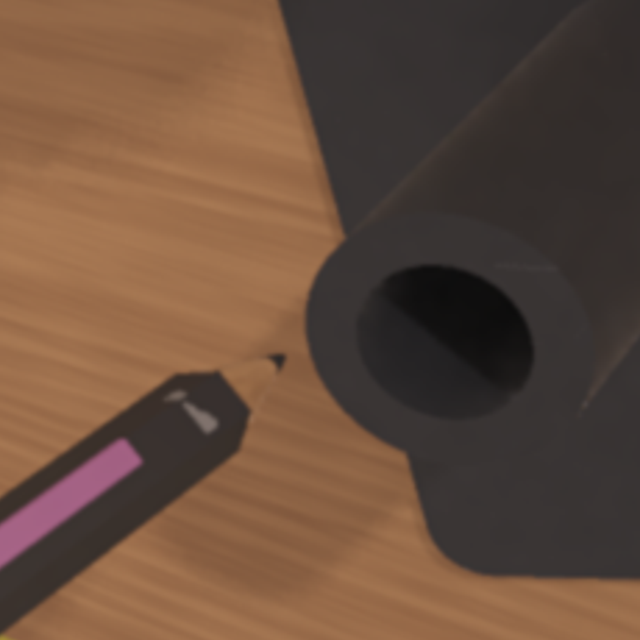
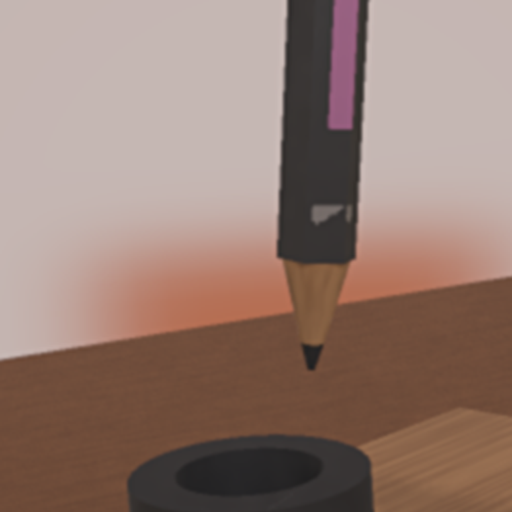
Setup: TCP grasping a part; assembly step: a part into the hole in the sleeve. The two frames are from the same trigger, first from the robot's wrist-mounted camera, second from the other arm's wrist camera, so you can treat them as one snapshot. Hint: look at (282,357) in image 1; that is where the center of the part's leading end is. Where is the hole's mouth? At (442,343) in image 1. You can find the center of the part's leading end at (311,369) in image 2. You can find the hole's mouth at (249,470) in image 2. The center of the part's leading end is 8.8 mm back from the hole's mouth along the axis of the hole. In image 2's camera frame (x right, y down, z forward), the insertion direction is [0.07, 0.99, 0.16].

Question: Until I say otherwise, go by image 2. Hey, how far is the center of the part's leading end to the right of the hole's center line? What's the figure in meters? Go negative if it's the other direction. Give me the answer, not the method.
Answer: 0.0078
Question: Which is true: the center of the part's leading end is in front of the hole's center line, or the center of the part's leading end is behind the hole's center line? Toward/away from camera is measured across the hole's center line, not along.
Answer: Behind
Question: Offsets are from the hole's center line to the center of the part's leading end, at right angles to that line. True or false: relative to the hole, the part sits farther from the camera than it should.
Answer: True
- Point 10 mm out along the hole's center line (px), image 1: (396,395)
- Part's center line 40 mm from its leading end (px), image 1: (32,540)
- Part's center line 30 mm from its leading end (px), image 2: (323,109)
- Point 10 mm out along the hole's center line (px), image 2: (242,382)
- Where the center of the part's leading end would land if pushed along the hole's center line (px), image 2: (316,442)
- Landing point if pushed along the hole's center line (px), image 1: (323,314)
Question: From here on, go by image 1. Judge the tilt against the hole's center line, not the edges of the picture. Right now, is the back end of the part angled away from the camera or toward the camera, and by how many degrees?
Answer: Toward the camera, 2 degrees
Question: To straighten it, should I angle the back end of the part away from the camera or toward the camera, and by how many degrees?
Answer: Away from the camera, 2 degrees
